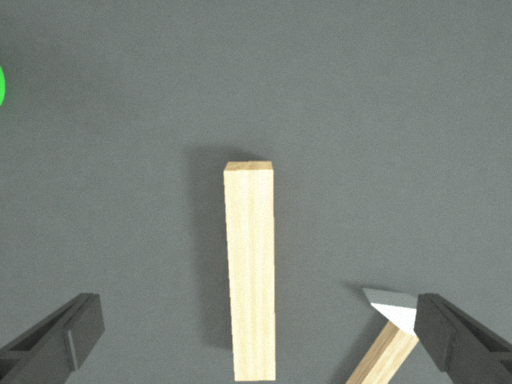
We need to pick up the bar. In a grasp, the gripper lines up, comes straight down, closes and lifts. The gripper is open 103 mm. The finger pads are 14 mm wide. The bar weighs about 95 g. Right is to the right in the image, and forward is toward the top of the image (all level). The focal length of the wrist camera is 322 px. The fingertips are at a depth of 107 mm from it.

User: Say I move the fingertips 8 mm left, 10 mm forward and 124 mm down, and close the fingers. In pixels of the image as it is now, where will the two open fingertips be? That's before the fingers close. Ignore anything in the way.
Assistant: (172, 186) and (322, 185)

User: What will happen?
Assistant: It's held firmly, and lifts cleanly.
